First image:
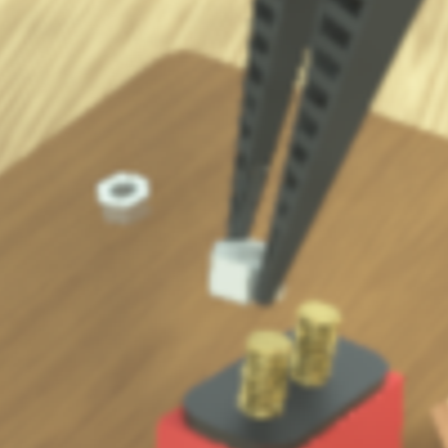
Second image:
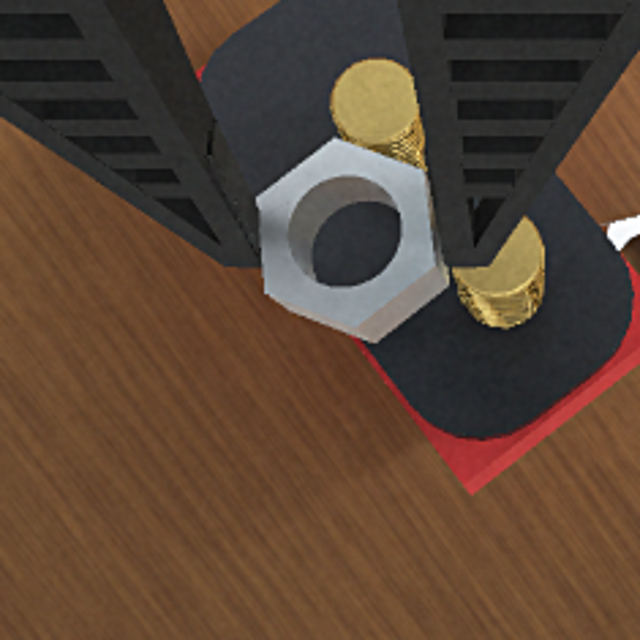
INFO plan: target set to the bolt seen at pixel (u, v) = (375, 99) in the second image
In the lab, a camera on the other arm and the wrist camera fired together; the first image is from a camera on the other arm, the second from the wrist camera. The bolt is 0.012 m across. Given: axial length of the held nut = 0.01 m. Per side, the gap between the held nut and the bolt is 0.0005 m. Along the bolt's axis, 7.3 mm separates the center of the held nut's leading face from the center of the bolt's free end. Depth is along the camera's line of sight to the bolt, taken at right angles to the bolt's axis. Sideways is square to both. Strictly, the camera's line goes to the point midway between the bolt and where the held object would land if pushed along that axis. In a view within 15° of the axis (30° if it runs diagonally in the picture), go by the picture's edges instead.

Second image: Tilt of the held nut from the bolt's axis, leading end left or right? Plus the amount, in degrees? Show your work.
Leading end at (365, 253)
10 mm back along its center line: (345, 231)
If it were straight, that would be at (353, 231)
The difference has a component of 7.8 px left
At about 9.05 px/mm, that's 7.8 / 9.05 = 0.9 mm
Its tail end leans asin(0.9 / 10) = 5° that way, so its leading end points right
Final answer: Right, 5°
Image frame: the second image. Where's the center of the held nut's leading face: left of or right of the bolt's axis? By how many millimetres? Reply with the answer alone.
Left, 8.4 mm
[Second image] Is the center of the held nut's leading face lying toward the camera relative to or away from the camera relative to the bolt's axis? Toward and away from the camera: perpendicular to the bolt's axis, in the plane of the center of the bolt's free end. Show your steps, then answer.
The second image: leading end at (365, 253), bolt at (375, 99)
The first image: leading end at (247, 289), bolt at (319, 311)
Let g be the gap along the axis, d the offset away from the second image's camera, and s the offset to the right in the second image
s ≈ -8.4 mm
In the second image it looks -16.8 mm out along the axis: 0.37 g + 0.93 d + 0.06 s = -16.8
In the first image it looks 2.5 mm out along the axis: 0.91 g + 0.32 d - 0.28 s = 2.5
Solving: g = 7.4 mm, d = -20.4 mm
Final answer: Toward
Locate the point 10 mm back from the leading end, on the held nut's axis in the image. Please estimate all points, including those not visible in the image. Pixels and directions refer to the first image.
(250, 253)
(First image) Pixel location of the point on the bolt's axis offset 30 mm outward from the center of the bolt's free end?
(336, 209)
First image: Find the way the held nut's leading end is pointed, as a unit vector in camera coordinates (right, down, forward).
[-0.11, 0.87, 0.49]
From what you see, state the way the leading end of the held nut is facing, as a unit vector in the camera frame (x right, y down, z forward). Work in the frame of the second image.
[0.09, 0.24, 0.97]
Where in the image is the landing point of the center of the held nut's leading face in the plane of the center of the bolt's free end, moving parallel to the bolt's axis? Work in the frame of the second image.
(372, 267)
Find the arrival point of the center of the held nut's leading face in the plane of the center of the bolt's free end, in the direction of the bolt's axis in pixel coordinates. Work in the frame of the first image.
(244, 314)
